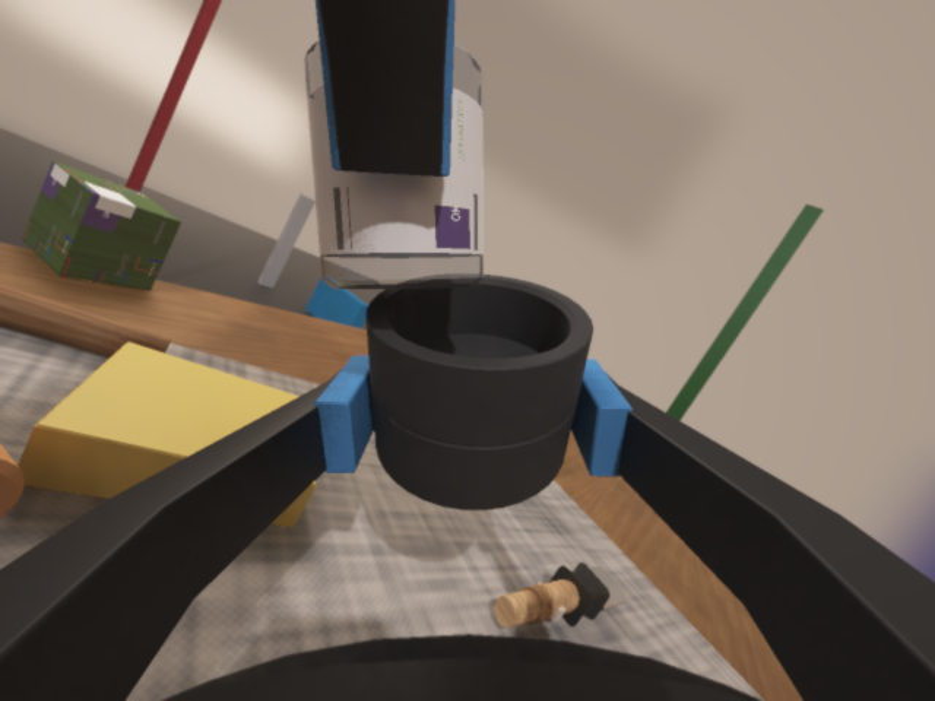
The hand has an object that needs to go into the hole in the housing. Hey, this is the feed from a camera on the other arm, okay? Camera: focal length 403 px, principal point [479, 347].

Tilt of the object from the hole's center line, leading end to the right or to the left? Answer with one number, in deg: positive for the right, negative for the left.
+3

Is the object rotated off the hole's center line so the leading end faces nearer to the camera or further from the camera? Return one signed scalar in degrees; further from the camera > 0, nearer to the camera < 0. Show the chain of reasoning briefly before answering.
If it were straight, the object would be seen about 69° from end-on
It's seen about 88° from end-on
Its rear end leans 88 - 69 = 19° further from the camera, so its leading end points nearer to the camera
Final answer: -19

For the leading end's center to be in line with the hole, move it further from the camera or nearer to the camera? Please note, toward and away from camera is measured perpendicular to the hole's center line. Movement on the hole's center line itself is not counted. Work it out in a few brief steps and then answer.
Leading end at [405, 285], hole at [480, 309]
Gap along the axis ≈ 7.0 mm
Pushed straight in, it lands at [406, 311]
Its miss has a component of 4.8 px nearer to the camera
Scale that way ≈ 1.54 px/mm
Offset = 4.8 / 1.54 = 3.1 mm
Final answer: further
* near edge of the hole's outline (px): [488, 354]
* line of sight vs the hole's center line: 67°
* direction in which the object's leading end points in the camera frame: [0.01, 0.98, 0.19]
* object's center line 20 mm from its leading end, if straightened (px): [404, 202]
